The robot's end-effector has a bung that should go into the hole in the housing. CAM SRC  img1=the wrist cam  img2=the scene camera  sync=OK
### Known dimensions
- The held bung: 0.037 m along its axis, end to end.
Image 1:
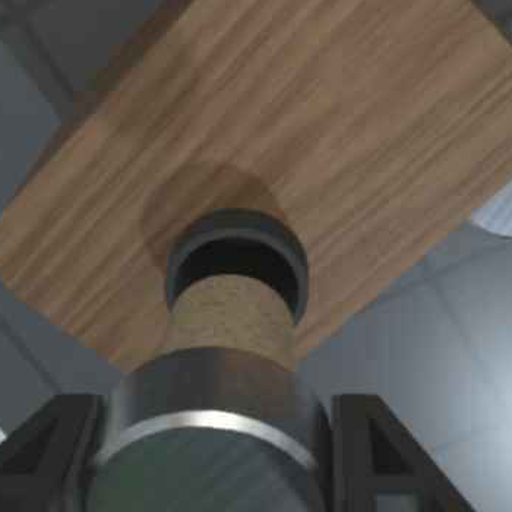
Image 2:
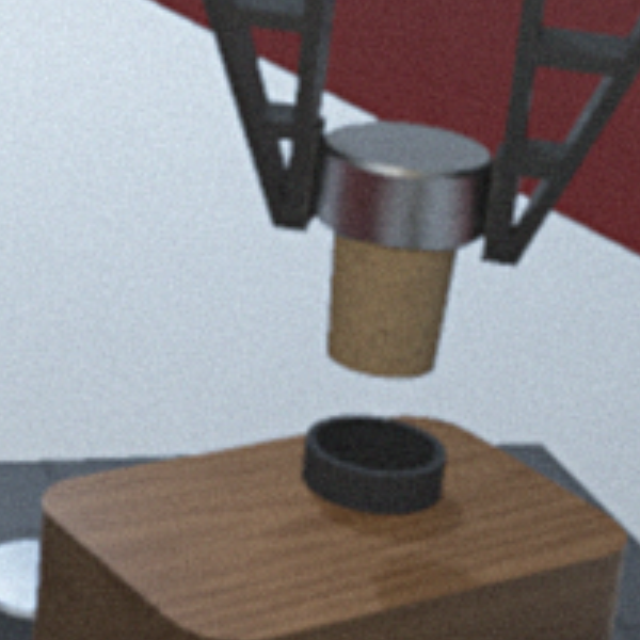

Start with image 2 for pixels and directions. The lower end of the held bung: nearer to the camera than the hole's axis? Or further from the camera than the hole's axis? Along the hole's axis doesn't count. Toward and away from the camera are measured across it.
Nearer
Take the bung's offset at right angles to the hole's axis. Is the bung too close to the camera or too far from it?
Too close
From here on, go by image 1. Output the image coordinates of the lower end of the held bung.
(231, 328)
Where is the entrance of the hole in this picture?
(236, 292)
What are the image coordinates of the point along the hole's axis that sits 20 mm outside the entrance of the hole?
(228, 363)
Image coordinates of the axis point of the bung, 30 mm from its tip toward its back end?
(212, 473)
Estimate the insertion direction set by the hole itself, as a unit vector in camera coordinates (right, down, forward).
[-0.01, -0.47, 0.88]
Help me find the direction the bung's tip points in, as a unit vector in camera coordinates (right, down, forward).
[0.00, -0.48, 0.87]
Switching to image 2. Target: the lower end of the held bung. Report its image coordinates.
(380, 357)
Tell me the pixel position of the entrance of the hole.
(375, 444)
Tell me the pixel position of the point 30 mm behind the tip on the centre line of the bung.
(402, 186)
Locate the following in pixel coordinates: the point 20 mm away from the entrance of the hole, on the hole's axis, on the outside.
(388, 335)
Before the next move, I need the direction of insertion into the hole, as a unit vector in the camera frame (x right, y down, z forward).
[-0.05, 0.96, 0.28]
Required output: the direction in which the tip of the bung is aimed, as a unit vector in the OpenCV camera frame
[-0.07, 0.96, 0.26]
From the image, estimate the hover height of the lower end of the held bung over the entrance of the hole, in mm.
18 mm
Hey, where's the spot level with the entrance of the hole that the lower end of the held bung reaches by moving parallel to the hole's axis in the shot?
(369, 454)
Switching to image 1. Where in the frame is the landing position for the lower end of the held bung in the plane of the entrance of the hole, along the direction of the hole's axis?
(238, 268)
